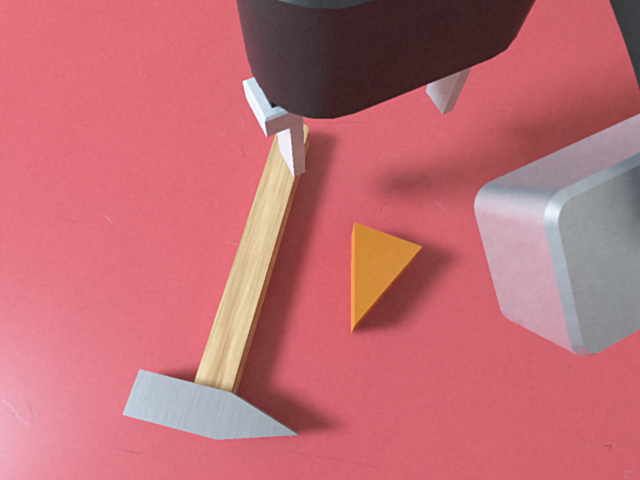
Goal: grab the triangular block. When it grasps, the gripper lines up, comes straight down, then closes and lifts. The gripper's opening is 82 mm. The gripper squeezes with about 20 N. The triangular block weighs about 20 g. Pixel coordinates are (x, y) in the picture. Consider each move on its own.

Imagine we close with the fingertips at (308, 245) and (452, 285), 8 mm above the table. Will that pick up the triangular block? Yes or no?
Yes

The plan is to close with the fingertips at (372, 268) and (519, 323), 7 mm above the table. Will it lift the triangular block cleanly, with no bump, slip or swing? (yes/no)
no

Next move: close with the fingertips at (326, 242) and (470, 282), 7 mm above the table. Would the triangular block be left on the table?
No.

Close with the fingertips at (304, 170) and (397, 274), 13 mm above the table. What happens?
A finger hits the triangular block on the way in.

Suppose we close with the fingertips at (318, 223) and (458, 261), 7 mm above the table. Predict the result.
It's held firmly, and lifts cleanly.

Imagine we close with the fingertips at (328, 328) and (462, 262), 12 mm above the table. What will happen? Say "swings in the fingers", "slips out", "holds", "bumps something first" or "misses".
holds

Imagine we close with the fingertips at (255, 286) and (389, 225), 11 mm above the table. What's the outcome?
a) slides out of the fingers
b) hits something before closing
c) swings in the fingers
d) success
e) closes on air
b

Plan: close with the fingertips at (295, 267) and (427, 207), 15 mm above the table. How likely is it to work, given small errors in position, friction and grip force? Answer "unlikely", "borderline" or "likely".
borderline
